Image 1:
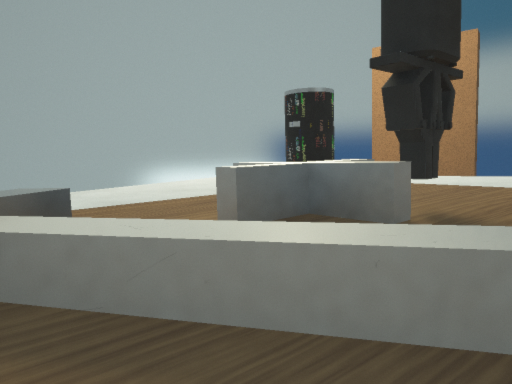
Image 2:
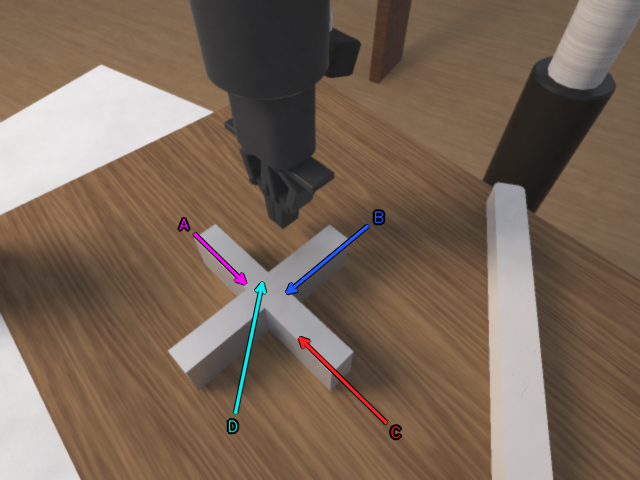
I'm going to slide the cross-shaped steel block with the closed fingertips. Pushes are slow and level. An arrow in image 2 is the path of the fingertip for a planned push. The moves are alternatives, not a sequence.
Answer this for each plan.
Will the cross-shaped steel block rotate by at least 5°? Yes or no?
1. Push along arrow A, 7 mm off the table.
No
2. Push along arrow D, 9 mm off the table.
Yes
